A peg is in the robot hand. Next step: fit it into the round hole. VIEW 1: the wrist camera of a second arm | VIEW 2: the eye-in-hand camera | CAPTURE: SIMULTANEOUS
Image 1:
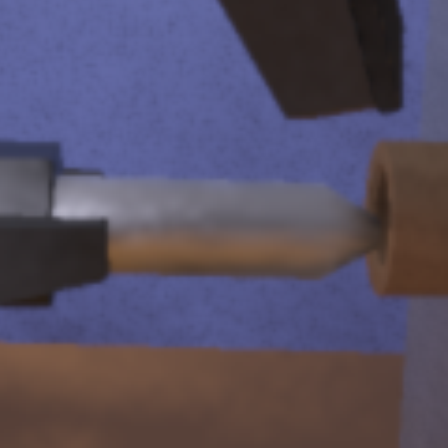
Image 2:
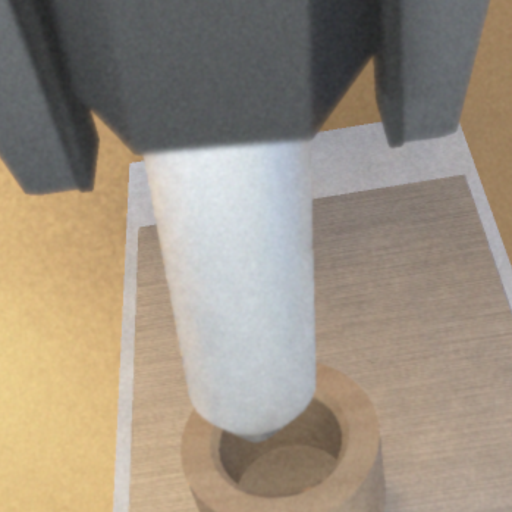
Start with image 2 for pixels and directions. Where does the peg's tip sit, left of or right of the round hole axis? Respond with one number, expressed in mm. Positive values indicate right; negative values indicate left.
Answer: -3
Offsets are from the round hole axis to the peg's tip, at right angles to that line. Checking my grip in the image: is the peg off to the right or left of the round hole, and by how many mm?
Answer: Left, 3 mm
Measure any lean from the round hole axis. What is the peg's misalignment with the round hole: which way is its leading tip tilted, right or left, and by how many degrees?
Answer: Left, 5 degrees
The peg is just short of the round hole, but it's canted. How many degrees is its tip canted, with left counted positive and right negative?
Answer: +5°
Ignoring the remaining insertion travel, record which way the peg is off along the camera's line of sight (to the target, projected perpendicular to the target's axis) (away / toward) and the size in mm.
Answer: Away, 3 mm
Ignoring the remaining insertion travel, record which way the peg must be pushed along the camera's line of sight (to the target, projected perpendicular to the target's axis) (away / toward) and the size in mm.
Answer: Toward, 3 mm
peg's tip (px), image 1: (378, 233)
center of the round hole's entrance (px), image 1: (378, 218)
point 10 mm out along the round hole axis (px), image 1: (324, 217)
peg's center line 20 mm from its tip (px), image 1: (269, 229)
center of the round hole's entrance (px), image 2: (279, 436)
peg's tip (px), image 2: (256, 426)
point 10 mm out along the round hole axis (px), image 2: (268, 394)
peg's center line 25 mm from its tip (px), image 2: (244, 306)
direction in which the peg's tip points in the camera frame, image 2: [0.04, 0.67, 0.74]
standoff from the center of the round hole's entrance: 0 mm
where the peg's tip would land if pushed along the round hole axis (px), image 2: (257, 427)
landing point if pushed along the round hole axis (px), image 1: (380, 233)
